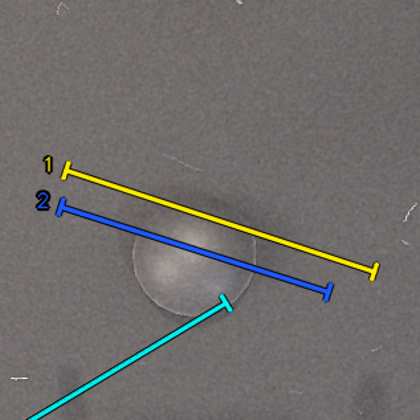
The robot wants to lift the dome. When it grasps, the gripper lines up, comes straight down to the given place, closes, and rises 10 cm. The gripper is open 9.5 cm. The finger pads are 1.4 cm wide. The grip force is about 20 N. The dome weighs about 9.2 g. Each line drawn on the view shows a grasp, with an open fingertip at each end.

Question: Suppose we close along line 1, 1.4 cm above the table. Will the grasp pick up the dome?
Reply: No
